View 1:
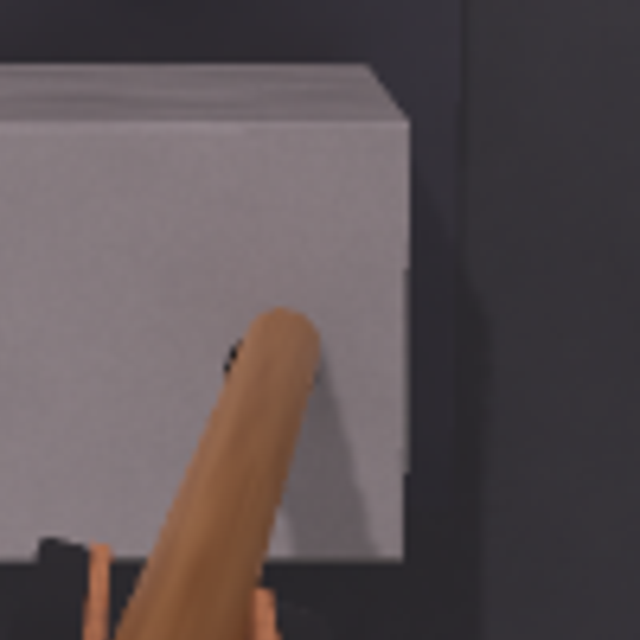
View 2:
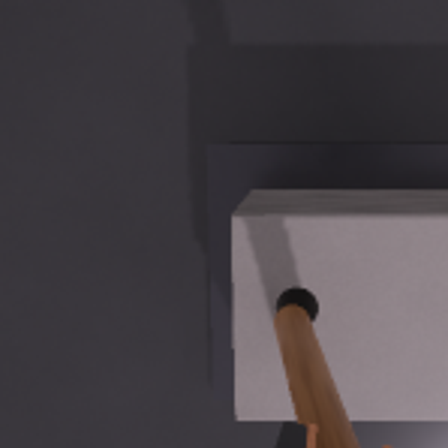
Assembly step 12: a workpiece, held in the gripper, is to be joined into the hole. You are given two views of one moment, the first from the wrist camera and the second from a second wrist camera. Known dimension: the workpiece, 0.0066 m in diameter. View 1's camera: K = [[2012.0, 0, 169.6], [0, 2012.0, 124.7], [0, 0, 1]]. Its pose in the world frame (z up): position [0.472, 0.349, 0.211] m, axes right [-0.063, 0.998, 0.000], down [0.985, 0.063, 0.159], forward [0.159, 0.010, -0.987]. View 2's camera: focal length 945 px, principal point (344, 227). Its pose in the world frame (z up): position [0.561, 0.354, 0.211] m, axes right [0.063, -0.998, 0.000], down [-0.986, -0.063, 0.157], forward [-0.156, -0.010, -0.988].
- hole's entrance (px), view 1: (270, 373)
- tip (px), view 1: (282, 346)
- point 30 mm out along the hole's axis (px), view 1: (290, 492)
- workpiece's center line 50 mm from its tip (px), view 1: (211, 549)
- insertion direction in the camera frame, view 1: [0.00, -0.16, 0.99]
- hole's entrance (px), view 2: (297, 308)
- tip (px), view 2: (291, 322)
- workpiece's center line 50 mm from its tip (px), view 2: (325, 428)
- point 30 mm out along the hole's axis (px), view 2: (287, 356)
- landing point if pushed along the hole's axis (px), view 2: (291, 322)
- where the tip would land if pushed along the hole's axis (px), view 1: (281, 344)

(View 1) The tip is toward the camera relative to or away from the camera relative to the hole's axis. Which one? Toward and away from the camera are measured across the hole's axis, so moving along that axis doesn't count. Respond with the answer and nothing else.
toward

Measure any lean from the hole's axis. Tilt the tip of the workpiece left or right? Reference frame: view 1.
Left

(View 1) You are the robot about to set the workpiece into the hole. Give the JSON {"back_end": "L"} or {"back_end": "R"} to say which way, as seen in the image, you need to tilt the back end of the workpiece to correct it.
{"back_end": "R"}

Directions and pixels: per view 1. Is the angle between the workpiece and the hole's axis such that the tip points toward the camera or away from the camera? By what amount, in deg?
away, 3 deg

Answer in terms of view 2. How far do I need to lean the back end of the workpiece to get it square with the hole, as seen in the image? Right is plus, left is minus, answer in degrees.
-8°

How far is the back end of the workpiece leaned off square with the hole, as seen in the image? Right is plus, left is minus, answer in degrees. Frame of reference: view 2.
8°
